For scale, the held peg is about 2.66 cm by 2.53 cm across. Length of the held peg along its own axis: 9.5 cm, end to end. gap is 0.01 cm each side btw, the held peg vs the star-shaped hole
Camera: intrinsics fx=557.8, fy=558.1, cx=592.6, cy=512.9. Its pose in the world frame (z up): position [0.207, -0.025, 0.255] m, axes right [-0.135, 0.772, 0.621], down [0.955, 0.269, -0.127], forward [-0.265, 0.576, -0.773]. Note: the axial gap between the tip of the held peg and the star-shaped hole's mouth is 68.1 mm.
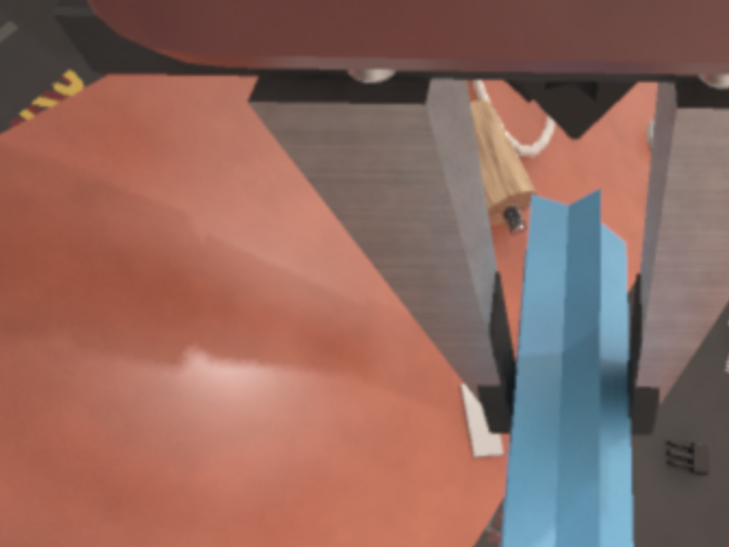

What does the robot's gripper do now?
Tilt the held peg's back end 2° farther from the camera, pivoting on its leading end. Roll it 19° counterclockwise, as seen from its back end. Move the held peg 2.5 mm left and 2.3 mm closer to the camera. Then push it straight in.

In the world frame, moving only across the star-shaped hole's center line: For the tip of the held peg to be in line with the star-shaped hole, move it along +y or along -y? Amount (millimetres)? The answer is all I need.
-y, 3.4 mm

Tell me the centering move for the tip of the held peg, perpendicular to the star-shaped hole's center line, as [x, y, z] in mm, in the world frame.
[-0.1, -3.4, 0.6]

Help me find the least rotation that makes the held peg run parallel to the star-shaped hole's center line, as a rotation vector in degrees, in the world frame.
[0, 2, 0]

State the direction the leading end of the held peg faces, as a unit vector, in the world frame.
[-0.98, 0.00, -0.20]

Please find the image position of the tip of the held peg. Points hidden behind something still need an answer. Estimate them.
[572, 229]

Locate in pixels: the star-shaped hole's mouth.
[576, 55]

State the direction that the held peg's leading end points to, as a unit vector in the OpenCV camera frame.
[0.01, -0.91, 0.42]

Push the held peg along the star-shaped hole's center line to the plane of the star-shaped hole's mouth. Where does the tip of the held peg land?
[583, 65]

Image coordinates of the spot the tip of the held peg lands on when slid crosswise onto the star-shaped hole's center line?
[563, 220]

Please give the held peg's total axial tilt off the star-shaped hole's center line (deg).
2°
